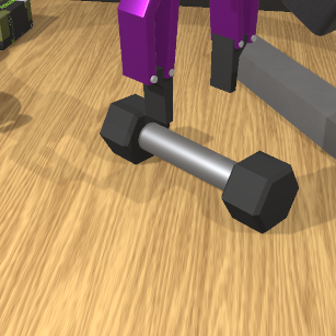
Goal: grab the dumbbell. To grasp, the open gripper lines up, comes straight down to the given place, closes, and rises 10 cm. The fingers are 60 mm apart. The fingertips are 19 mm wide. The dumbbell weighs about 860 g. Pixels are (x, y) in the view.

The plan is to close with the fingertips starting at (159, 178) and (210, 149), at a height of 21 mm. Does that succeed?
Yes
